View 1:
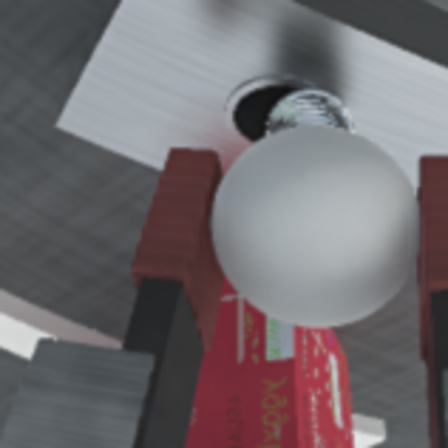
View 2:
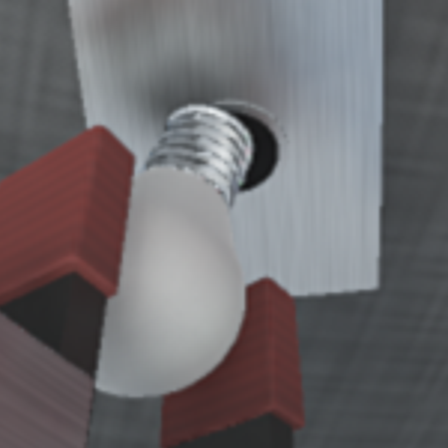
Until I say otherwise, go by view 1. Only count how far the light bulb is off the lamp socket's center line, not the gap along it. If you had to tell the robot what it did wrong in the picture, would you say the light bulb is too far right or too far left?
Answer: I'd say it's too far right.
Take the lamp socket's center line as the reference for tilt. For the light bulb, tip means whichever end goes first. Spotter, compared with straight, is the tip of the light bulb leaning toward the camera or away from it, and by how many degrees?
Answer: Away from the camera, 20°
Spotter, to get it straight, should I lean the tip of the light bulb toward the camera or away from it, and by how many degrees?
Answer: Toward the camera, 20°
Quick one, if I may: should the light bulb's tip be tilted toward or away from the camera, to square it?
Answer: Toward
